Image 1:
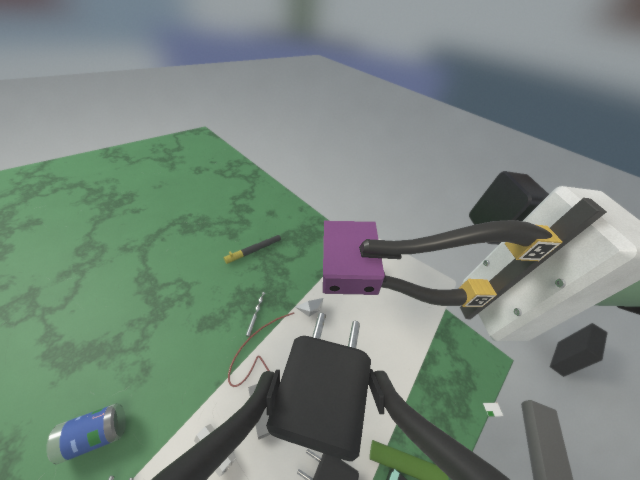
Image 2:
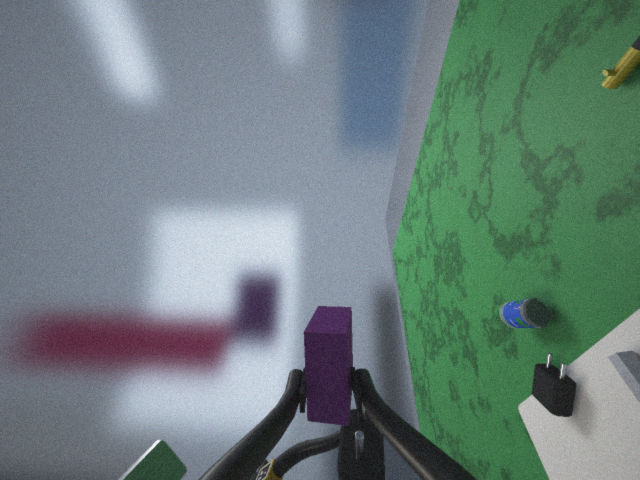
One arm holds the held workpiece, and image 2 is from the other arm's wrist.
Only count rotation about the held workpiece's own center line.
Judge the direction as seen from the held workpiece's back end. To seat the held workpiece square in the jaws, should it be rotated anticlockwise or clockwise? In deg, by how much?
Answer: 0°
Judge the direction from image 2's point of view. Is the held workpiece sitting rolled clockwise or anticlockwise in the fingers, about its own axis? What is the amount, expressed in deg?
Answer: 0°
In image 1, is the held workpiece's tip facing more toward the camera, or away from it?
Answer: away
